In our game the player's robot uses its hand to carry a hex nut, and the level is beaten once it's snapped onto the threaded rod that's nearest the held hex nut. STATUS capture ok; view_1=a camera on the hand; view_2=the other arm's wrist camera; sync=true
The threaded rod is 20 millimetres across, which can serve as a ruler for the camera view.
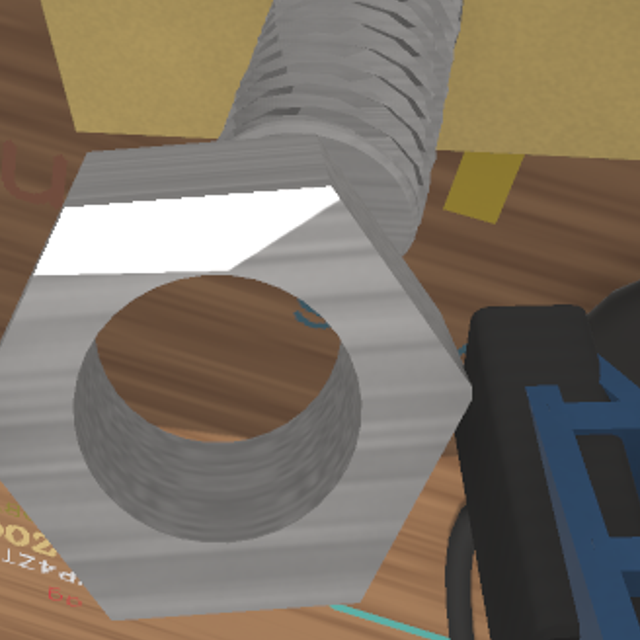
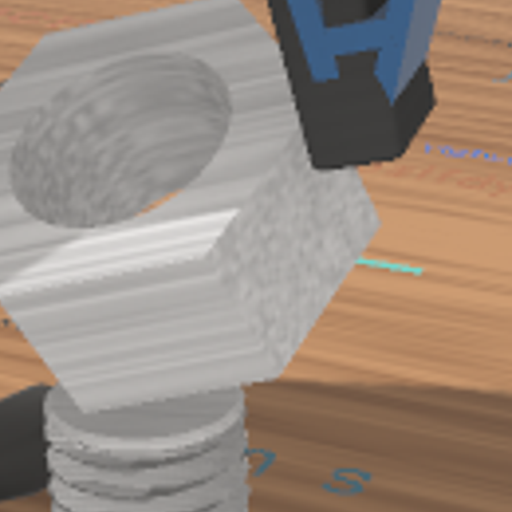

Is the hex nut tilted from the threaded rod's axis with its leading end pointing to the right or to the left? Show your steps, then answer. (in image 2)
Leading end at (195, 262)
10 mm back along its center line: (152, 191)
If it were straight, that would be at (191, 161)
The difference has a component of 40.9 px to the left
At about 11.2 px/mm, that's 40.9 / 11.2 = 3.7 mm
Its back end leans asin(3.7 / 10) = 22° that way, so its leading end points to the right
Answer: right

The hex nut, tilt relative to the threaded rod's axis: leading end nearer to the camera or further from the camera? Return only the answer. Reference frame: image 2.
further

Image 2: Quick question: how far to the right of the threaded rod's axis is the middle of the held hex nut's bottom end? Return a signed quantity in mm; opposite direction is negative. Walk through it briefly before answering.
Leading end at (195, 262), threaded rod at (144, 395)
Gap along the axis ≈ 13.8 mm
Pushed straight on, it lands at (200, 393)
Its miss has a component of 55.2 px to the right
Scale that way ≈ 10.43 px/mm
Offset = 55.2 / 10.43 = 5.3 mm
Answer: 5.3
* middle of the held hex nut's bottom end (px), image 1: (218, 328)
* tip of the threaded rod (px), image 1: (310, 210)
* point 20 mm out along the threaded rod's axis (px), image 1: (260, 383)
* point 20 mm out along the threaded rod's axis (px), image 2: (134, 201)
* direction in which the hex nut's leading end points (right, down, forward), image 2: [0.25, 0.56, 0.79]
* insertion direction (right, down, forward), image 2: [-0.05, 0.89, 0.46]
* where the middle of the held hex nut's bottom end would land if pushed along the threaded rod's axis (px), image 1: (255, 215)

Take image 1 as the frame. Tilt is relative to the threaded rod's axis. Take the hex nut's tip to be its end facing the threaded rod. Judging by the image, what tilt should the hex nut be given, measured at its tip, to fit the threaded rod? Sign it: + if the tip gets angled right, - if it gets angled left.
7°

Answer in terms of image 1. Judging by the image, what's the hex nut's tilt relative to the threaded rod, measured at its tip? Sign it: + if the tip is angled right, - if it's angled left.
-7°
